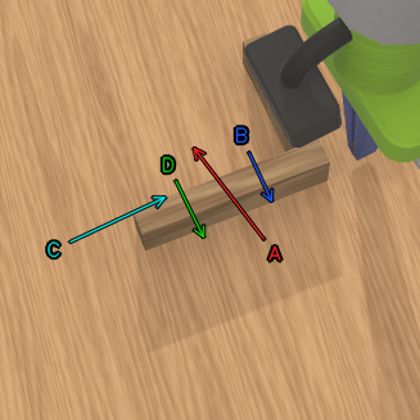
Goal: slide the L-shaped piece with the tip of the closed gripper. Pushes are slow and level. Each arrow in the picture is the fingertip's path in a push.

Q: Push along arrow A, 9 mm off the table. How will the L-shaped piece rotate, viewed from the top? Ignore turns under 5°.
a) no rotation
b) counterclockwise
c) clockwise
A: c
